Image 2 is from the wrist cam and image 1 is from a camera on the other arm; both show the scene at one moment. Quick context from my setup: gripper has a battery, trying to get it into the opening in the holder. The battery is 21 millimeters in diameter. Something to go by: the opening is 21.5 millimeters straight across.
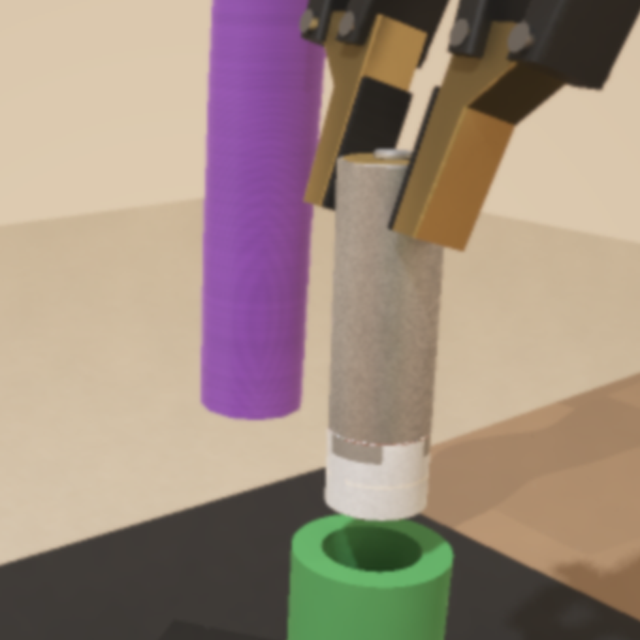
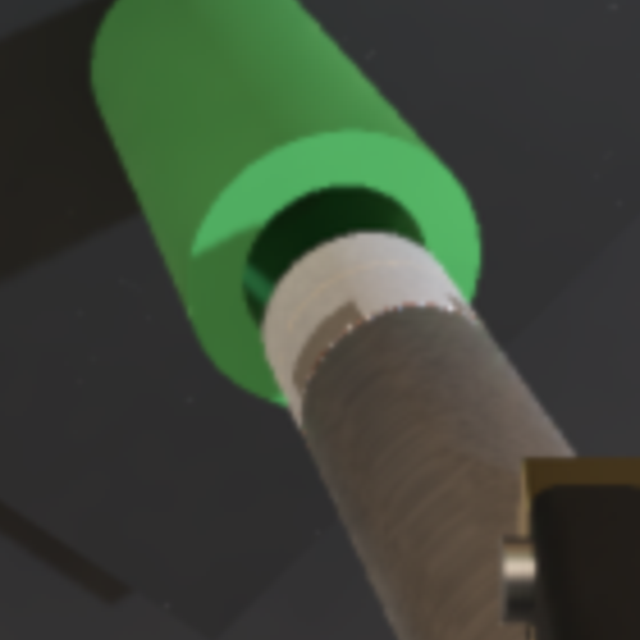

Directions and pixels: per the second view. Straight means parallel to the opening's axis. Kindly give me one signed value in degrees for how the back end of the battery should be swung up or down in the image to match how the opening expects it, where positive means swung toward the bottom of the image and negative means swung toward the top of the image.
-2.3°
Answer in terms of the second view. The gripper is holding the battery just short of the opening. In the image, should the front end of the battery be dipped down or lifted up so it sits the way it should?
down
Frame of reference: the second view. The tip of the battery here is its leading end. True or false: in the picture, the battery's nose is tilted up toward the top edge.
True
